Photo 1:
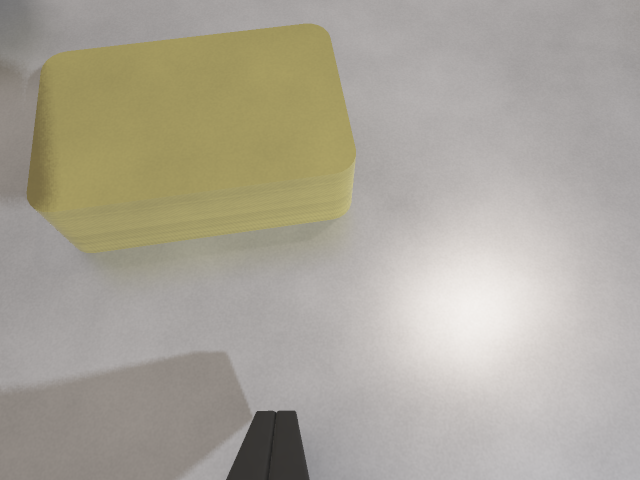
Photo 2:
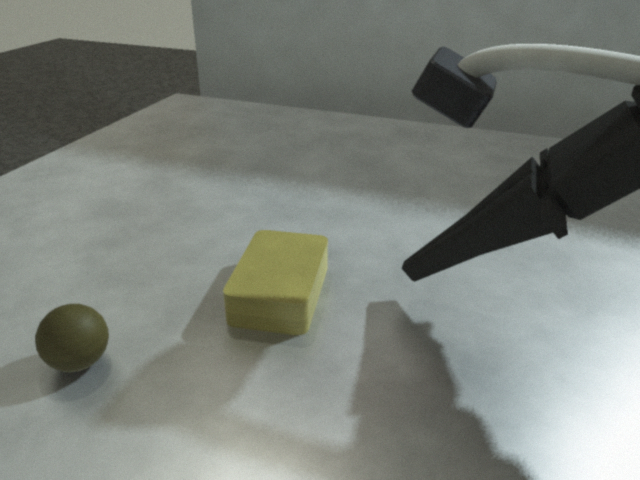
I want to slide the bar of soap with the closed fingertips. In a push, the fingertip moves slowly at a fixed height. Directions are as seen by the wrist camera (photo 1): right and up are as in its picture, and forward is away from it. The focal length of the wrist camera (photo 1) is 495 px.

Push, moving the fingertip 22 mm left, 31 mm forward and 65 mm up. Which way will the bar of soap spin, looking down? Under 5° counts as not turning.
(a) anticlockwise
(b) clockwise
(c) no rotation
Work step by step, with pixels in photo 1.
The push goes from (278, 432) to (208, 163).
In photo 1, it goes mostly up.
The center of mass is at (201, 136). Projected to the push's height, it's at (195, 121).
The push's line passes through the center of mass.
Pushing up, through the center of mass, slides it with almost no turn.
Answer: c
